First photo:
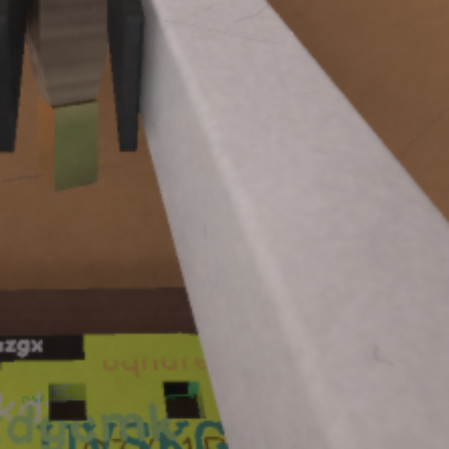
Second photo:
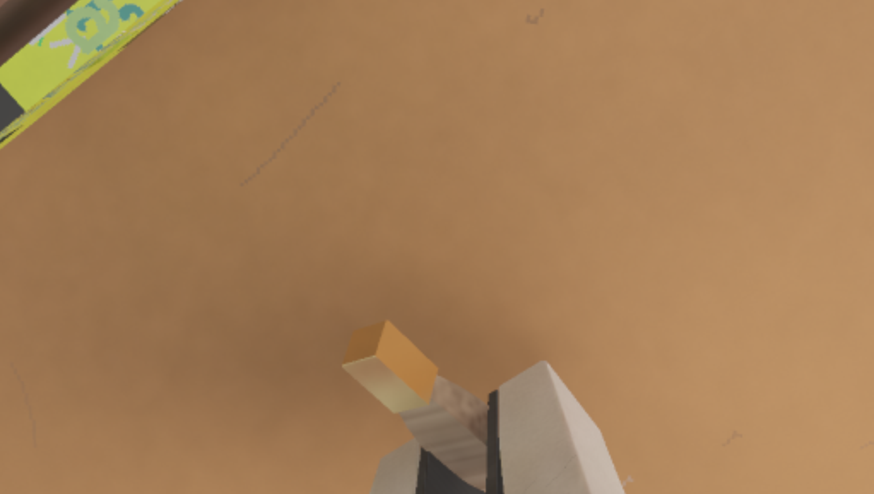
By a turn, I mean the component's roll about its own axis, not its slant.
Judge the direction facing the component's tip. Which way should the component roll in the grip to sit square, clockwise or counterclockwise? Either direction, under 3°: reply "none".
Counterclockwise
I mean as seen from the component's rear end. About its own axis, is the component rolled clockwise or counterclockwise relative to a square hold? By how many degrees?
23° counterclockwise
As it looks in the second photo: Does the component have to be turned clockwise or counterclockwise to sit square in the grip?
Counterclockwise
